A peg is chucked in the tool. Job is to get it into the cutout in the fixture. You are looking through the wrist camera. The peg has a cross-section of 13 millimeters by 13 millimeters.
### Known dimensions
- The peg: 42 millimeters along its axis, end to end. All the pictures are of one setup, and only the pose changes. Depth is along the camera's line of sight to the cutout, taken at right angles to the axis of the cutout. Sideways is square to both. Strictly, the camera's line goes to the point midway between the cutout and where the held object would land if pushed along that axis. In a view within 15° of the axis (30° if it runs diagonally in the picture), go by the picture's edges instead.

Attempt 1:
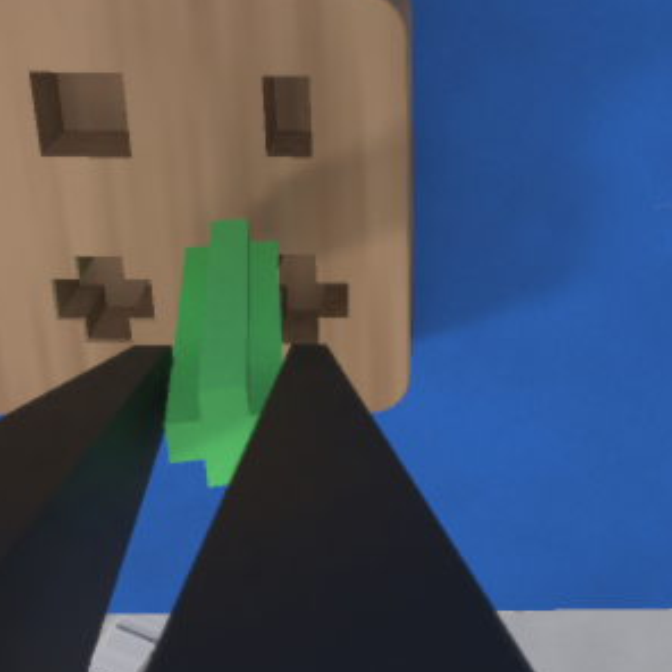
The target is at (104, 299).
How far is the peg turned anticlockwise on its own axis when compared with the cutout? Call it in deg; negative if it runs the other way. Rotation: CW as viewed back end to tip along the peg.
1

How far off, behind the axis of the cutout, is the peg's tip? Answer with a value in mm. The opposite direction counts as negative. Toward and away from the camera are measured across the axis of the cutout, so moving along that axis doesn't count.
-17

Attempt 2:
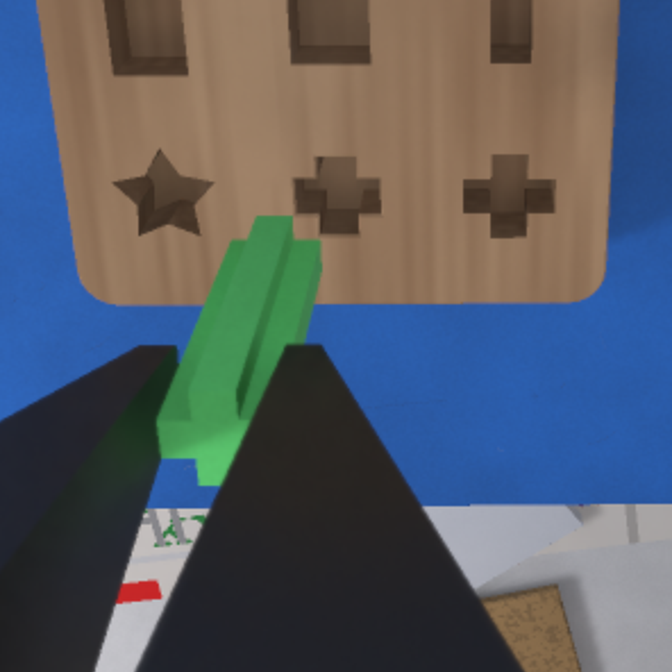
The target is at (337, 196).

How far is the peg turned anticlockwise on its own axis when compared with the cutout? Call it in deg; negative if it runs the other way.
0

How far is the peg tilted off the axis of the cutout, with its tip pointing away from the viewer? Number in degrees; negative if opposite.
-1

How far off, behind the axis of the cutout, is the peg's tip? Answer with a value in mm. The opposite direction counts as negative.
-1

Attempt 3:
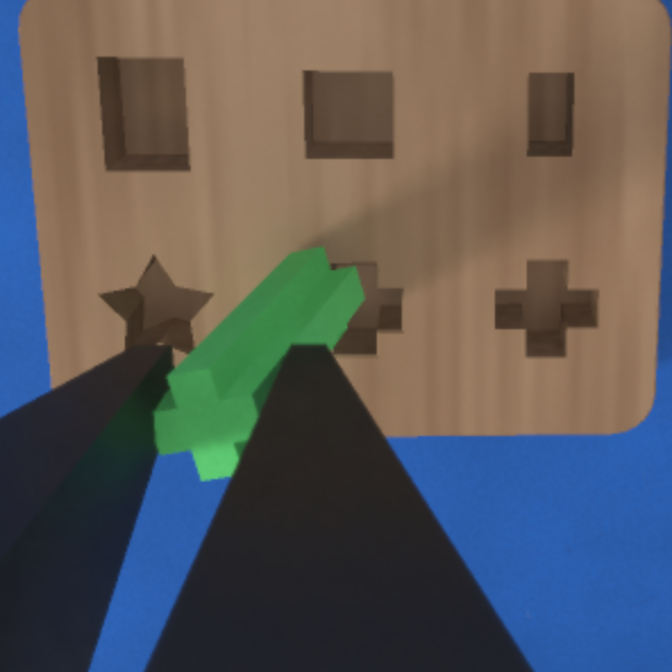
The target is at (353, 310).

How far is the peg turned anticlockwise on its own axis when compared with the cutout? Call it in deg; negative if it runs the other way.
15

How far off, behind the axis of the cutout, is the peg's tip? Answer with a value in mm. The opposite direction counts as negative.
-2

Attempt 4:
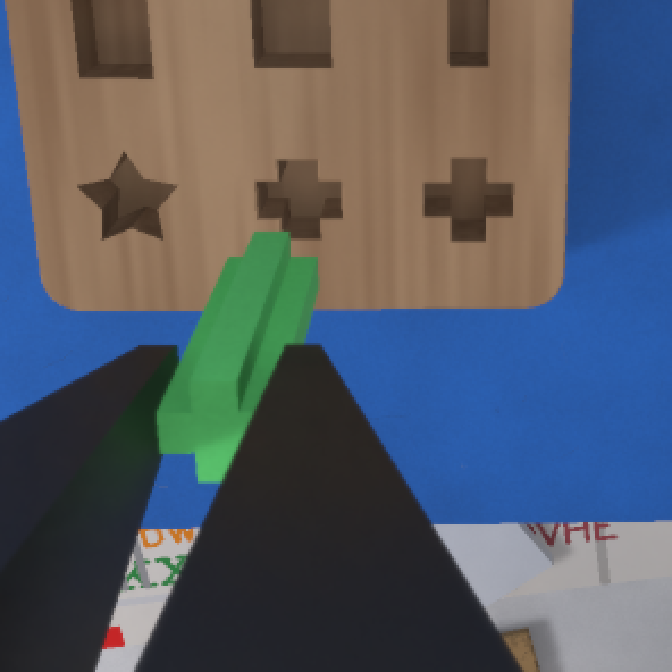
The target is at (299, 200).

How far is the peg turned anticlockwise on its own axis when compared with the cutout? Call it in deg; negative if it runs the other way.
0

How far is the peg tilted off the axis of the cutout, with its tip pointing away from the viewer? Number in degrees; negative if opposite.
0

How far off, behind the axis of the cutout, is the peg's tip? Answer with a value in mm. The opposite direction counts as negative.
0

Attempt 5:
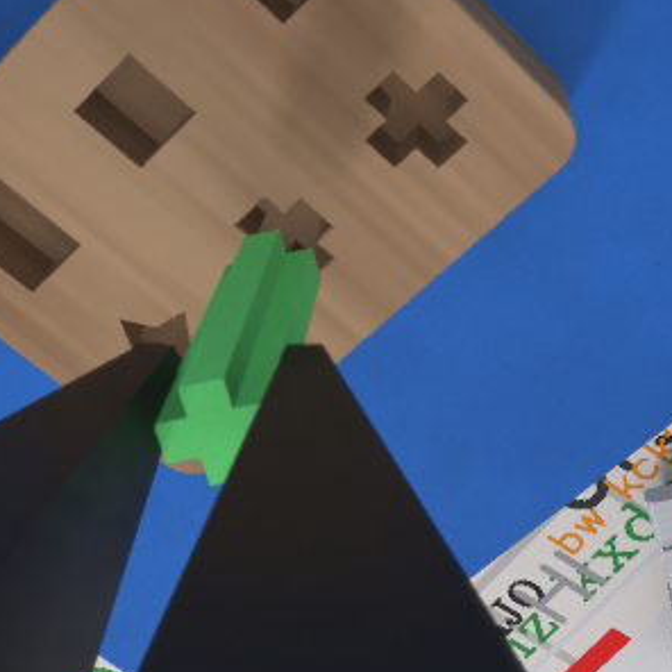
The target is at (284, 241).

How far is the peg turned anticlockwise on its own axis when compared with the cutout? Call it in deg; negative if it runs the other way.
-32

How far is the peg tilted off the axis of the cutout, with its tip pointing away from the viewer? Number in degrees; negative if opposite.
3

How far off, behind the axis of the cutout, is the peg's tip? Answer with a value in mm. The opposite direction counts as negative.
0

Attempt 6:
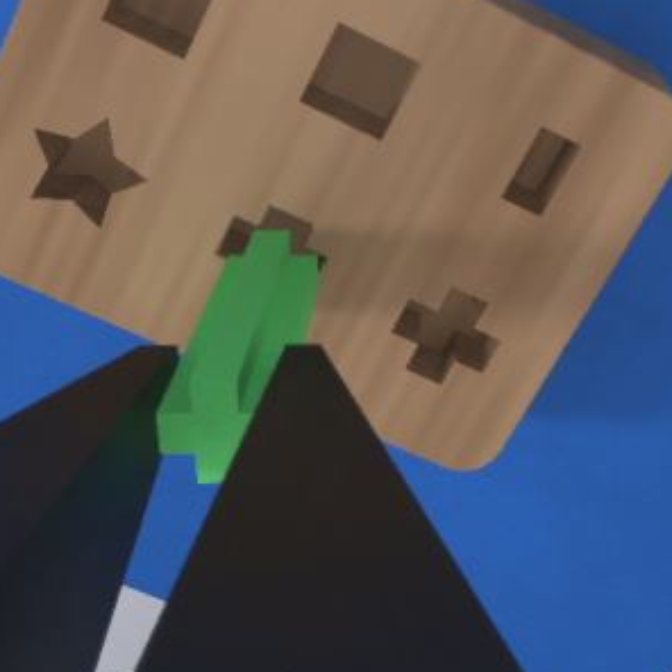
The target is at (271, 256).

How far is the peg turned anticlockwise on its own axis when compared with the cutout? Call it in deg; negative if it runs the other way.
27

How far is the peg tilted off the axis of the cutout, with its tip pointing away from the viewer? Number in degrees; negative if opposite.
0

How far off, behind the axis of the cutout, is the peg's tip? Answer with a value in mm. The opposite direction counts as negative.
2
